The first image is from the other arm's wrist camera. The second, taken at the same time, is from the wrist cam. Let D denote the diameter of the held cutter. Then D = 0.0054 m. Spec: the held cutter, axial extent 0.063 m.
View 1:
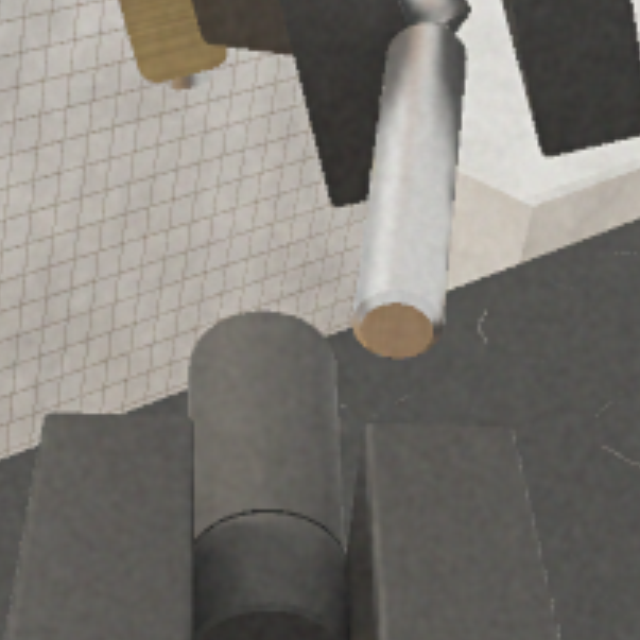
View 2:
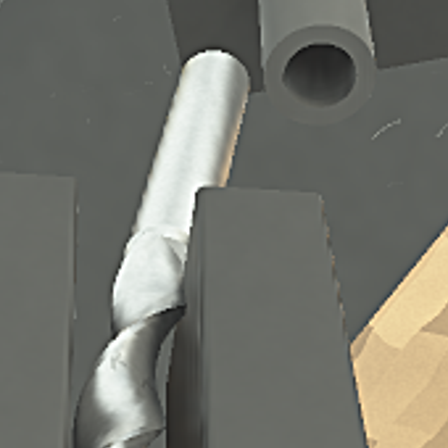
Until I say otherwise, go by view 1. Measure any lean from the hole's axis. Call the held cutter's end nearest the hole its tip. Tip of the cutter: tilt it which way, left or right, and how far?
7° to the right
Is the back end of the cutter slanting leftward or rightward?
It slants rightward.
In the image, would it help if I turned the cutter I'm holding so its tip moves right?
Yes
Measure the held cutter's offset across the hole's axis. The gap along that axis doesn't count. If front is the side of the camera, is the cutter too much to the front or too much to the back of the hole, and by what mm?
Too much to the front, 1.0 mm.
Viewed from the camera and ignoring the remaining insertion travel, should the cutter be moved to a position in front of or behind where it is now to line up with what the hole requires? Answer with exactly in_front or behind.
behind
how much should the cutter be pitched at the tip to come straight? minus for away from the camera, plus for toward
+2°
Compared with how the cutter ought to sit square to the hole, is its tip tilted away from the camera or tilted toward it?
Away from the camera
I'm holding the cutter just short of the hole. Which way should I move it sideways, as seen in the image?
Left.
